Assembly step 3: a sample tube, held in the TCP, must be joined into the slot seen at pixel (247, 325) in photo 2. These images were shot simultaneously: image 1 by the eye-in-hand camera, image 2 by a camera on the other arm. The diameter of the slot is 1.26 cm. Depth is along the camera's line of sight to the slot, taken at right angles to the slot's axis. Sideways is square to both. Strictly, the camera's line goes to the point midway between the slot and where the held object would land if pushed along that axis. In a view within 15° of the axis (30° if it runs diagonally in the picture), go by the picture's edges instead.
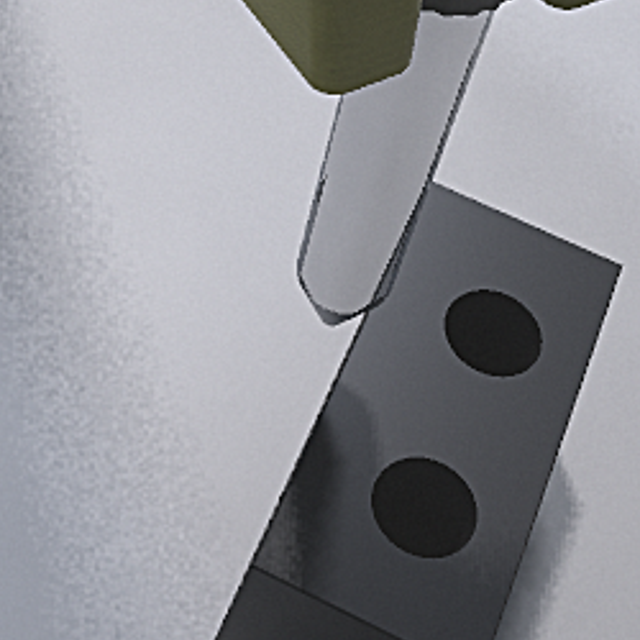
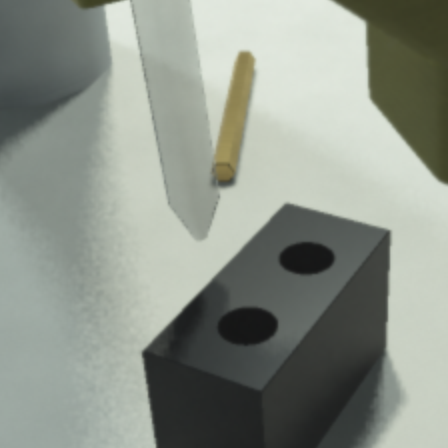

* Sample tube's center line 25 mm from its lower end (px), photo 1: (369, 195)
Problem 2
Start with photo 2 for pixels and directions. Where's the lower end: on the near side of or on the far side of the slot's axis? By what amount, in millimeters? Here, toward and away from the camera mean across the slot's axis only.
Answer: 21 mm to the far side
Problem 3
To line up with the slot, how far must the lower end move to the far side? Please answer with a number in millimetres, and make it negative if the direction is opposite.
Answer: -21
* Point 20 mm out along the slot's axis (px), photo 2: (242, 245)
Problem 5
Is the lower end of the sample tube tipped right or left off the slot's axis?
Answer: Right
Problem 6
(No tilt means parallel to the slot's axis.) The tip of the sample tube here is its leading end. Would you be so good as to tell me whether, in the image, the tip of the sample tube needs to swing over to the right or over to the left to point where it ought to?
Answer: It needs to swing 3° over to the left.
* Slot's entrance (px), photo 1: (424, 506)
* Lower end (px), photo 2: (200, 237)
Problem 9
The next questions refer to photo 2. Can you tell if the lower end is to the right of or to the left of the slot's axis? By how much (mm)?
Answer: 8 mm left
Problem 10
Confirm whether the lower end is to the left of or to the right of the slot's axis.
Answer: Left
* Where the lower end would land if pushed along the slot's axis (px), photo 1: (316, 349)
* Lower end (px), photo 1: (331, 315)
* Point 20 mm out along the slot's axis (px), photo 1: (476, 432)
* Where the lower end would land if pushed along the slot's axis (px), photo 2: (203, 267)
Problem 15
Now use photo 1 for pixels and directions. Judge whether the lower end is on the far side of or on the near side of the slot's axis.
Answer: Far side
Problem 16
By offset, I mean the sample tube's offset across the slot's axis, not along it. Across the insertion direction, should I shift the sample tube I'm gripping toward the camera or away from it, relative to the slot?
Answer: I should shift it toward the camera.
